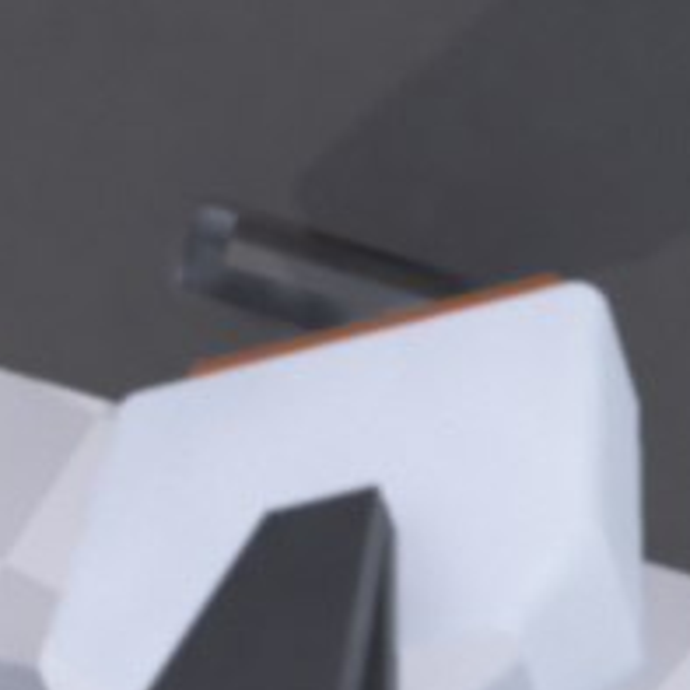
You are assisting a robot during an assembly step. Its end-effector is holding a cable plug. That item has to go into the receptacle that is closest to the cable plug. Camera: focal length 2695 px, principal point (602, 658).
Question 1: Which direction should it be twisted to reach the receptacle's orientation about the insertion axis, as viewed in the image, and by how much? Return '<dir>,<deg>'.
clockwise,34.9
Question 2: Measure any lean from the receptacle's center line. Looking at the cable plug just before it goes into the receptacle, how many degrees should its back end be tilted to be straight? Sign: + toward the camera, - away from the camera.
-3.9°
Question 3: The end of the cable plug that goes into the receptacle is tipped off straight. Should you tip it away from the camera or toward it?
toward
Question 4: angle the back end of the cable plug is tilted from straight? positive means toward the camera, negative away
+3.9°
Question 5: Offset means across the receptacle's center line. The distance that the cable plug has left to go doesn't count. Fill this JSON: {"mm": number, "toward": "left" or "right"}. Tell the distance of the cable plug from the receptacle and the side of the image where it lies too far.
{"mm": 1.4, "toward": "right"}
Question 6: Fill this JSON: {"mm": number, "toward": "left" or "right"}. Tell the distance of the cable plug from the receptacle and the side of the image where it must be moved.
{"mm": 1.4, "toward": "left"}
